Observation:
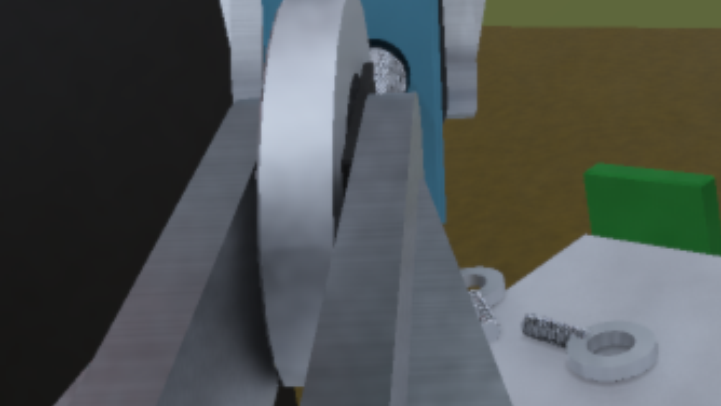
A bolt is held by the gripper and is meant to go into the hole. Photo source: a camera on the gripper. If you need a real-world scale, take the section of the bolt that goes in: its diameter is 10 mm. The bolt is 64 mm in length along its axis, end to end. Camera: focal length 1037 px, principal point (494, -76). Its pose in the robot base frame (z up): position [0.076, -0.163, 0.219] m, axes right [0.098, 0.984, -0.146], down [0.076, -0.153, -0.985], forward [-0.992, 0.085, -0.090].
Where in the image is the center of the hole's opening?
(371, 76)

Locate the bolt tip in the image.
(371, 81)

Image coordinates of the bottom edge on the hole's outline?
(372, 115)

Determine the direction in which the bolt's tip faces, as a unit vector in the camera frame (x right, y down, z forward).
[-0.03, -0.05, 1.00]

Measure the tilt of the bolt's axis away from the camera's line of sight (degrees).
13

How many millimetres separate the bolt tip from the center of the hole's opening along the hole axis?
Hard to tell when looking along the axis: about 0 to 9 mm. A side view would settle it.

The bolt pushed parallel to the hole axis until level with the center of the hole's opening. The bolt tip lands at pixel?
(371, 79)

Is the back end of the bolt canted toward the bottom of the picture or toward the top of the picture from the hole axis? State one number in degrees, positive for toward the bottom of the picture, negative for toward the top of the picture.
-2

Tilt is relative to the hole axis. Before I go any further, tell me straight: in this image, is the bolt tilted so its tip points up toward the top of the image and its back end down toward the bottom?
No

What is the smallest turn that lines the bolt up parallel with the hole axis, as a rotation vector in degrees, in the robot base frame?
[0, 3, 4]

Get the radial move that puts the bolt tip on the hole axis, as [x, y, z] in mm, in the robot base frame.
[0.0, 0.0, 0.4]

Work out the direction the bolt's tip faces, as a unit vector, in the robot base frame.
[-1.00, 0.07, -0.04]

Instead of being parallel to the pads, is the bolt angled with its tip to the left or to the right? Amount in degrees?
0°

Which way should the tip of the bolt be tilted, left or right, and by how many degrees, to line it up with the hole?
Left, 4 degrees

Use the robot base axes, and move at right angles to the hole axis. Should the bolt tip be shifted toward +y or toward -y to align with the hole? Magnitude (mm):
0 mm
